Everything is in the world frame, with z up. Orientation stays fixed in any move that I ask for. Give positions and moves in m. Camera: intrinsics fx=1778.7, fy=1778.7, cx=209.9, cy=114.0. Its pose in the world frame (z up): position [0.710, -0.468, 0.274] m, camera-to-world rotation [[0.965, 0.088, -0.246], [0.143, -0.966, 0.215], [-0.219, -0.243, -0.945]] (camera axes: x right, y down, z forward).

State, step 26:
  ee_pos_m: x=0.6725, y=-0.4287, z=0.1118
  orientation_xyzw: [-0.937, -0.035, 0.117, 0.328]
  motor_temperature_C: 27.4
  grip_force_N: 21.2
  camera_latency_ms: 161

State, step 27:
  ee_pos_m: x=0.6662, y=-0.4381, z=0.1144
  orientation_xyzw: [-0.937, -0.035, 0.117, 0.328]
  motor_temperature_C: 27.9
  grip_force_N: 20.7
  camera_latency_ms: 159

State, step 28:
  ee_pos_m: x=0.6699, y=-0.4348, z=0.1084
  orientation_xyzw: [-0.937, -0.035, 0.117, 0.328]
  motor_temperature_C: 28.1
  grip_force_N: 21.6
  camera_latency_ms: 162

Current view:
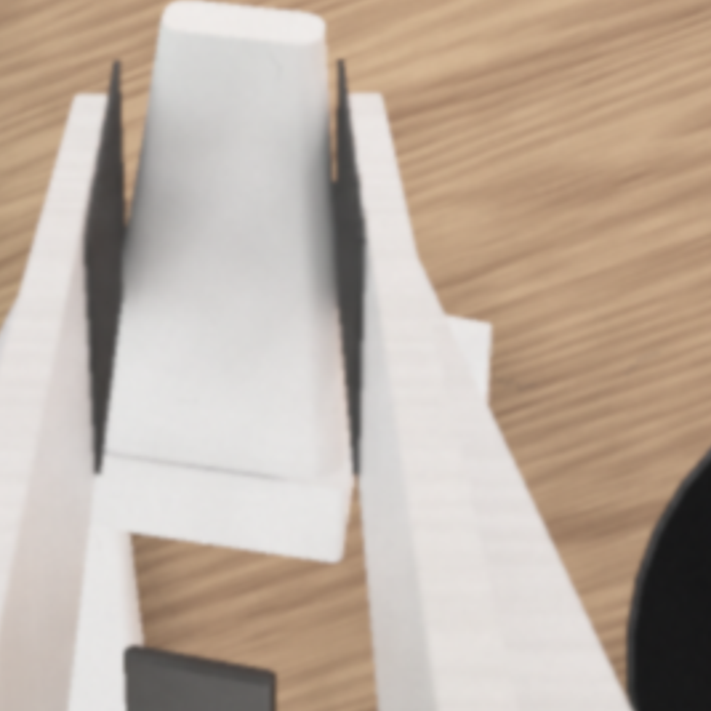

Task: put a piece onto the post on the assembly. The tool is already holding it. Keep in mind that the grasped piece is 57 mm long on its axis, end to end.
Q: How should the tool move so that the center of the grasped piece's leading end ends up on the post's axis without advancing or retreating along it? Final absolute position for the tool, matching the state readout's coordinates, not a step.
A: x=0.6684, y=-0.4364, z=0.1105

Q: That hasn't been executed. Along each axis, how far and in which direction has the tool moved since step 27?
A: x=0.0037, y=0.0033, z=-0.0060
